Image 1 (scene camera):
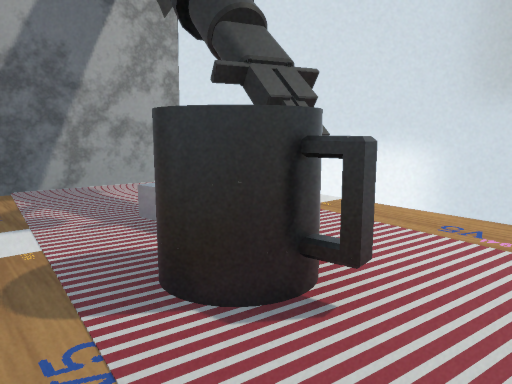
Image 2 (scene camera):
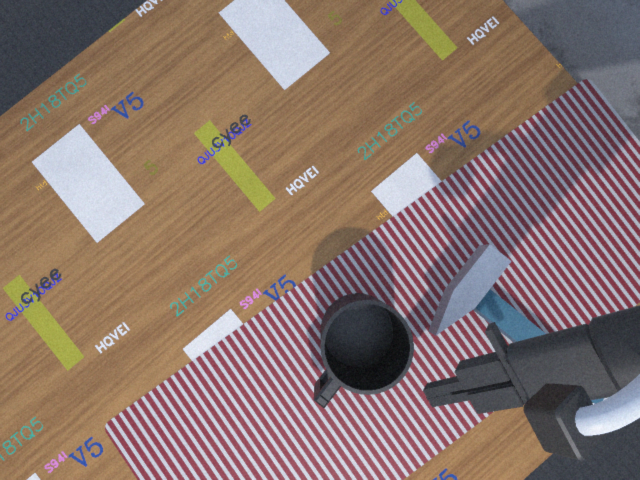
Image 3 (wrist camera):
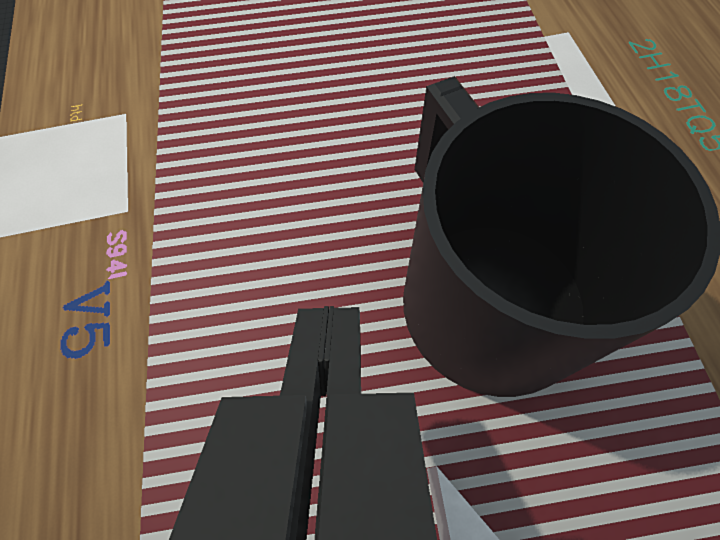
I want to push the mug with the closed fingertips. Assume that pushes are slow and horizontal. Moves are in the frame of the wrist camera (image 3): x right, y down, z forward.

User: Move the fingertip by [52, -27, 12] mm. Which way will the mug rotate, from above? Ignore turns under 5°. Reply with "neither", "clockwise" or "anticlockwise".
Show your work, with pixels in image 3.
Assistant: The push goes from [330, 322] to [497, 232].
In image 3, it goes mostly right.
The center of mass is at [508, 258]. Projected to the push's height, it's at [534, 216].
The push's line passes through the center of mass.
Pushing right, through the center of mass, slides it with almost no turn.
Answer: neither

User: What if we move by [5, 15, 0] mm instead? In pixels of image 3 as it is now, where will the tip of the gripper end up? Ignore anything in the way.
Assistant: [349, 373]

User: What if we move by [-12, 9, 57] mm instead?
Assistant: [310, 329]

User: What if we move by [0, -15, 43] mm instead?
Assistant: [337, 270]

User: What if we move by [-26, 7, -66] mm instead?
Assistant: [122, 425]

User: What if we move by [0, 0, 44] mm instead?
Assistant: [337, 309]

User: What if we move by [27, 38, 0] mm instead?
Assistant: [421, 453]

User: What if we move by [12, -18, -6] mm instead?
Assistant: [373, 261]
